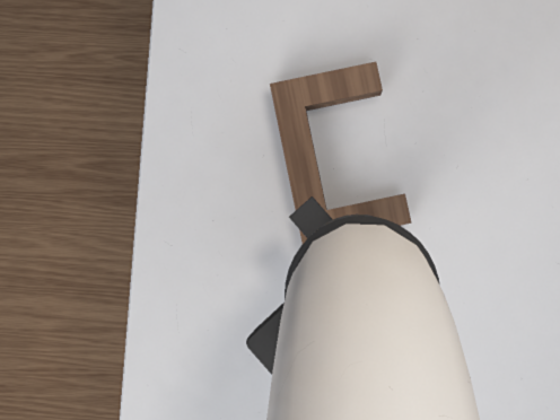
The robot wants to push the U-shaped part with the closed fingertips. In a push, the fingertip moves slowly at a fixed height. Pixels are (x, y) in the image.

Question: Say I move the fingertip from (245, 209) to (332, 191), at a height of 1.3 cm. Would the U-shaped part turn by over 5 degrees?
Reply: Yes
